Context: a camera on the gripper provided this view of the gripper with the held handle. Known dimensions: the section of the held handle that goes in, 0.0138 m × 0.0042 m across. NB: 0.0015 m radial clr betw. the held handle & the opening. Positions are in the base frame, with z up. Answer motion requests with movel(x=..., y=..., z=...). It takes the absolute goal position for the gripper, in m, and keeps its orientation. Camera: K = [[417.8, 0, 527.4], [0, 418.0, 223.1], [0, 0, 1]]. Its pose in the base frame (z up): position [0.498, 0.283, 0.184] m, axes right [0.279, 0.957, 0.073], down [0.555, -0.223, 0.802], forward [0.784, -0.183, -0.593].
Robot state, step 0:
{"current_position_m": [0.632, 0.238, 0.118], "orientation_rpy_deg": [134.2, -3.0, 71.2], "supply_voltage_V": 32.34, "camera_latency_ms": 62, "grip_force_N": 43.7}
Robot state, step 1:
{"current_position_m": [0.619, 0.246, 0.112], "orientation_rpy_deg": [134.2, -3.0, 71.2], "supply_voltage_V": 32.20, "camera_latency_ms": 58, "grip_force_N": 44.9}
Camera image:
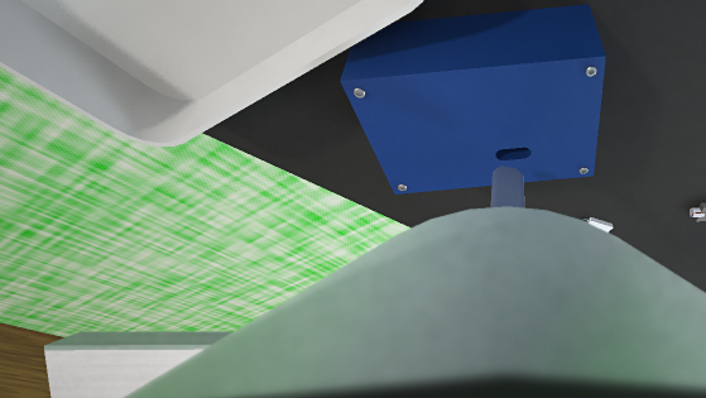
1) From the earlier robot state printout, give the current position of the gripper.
[0.619, 0.246, 0.112]
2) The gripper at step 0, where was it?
[0.632, 0.238, 0.118]
